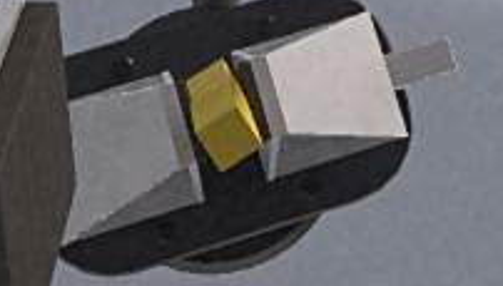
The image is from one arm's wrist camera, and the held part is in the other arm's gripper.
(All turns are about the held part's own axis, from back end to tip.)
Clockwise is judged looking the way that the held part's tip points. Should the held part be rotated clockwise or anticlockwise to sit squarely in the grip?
anticlockwise

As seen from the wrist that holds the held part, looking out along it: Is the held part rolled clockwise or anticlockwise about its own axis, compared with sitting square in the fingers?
clockwise

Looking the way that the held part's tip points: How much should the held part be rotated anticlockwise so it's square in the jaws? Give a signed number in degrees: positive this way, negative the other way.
17

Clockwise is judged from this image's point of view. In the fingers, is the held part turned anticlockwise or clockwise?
anticlockwise
